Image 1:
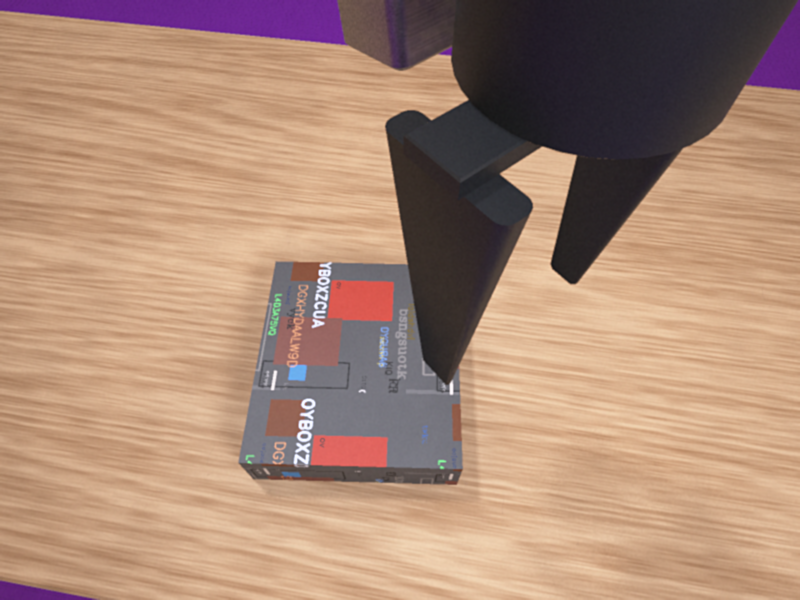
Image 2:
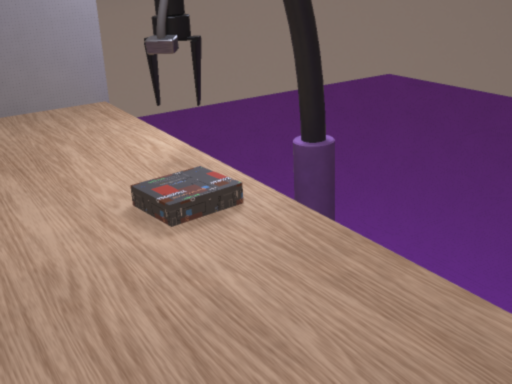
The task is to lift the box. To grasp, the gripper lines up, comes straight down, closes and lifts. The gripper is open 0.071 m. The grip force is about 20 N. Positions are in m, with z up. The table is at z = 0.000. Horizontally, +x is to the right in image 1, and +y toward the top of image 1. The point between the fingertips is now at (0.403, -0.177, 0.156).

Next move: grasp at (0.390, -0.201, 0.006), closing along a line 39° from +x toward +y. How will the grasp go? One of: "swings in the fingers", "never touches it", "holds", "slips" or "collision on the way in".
slips
